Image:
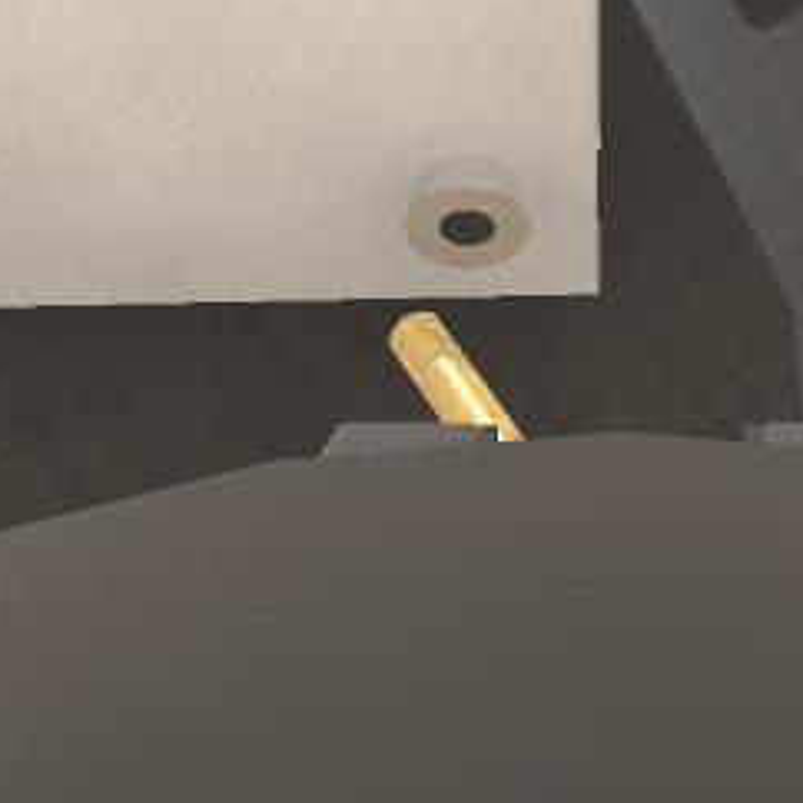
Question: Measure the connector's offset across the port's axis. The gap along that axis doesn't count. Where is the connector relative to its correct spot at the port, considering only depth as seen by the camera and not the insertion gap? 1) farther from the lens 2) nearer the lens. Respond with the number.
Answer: 2
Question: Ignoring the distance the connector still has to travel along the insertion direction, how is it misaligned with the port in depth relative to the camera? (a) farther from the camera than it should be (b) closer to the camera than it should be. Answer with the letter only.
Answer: b
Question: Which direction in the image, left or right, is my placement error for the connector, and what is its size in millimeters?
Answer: Left, 4.1 mm
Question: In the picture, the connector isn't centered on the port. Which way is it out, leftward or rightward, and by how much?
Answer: Leftward, 4.1 mm
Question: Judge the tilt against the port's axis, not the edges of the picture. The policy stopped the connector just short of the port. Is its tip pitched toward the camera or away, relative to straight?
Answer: Its tip is pitched away from the camera.
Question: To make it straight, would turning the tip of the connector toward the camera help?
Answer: Yes
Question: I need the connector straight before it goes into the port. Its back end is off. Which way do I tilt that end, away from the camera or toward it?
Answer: Away from the camera.
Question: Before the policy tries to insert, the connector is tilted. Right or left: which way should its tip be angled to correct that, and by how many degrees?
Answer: Right, 29 degrees
